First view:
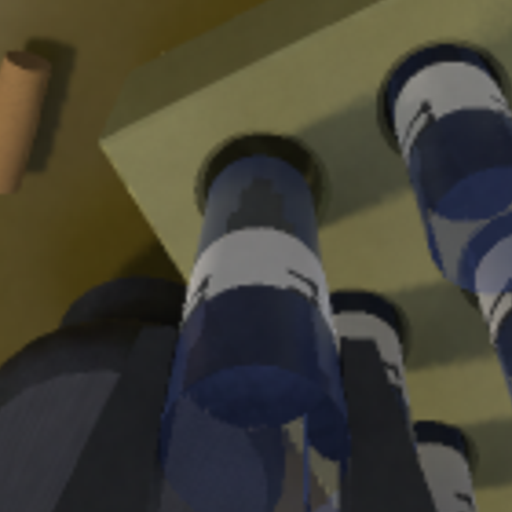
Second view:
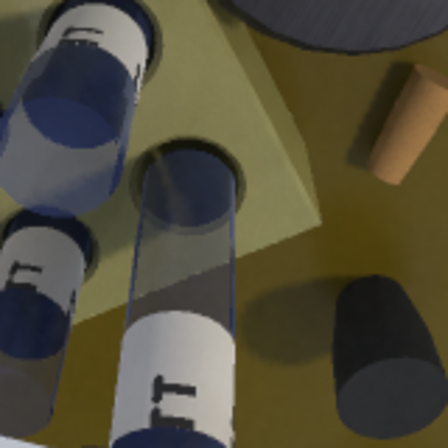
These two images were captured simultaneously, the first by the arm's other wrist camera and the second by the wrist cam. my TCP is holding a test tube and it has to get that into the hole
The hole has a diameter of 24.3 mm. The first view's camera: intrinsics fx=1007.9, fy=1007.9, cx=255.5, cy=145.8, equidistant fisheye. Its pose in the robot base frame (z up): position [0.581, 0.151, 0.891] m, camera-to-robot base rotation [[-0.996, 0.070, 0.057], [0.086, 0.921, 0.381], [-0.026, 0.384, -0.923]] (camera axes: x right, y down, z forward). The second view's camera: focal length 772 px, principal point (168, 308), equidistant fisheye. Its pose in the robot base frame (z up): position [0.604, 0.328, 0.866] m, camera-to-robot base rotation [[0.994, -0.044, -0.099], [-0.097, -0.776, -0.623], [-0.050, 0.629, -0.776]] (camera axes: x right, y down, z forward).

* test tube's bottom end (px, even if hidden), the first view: (260, 206)
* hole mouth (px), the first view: (262, 192)
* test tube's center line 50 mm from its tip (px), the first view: (258, 296)
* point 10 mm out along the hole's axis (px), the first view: (261, 214)
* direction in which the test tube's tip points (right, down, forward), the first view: [0.01, -0.22, 0.98]
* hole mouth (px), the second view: (187, 187)
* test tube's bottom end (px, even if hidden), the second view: (189, 183)
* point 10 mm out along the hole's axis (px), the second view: (186, 209)
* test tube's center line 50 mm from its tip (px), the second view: (177, 354)
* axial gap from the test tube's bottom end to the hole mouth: 1.8 mm
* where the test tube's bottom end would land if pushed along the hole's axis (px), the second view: (189, 179)
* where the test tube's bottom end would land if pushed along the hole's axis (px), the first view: (260, 202)
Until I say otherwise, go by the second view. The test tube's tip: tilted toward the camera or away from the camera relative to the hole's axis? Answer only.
toward
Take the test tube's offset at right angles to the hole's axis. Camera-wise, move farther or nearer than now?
Farther
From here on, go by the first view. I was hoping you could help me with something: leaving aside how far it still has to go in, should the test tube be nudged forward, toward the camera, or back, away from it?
forward
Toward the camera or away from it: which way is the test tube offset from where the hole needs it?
Away
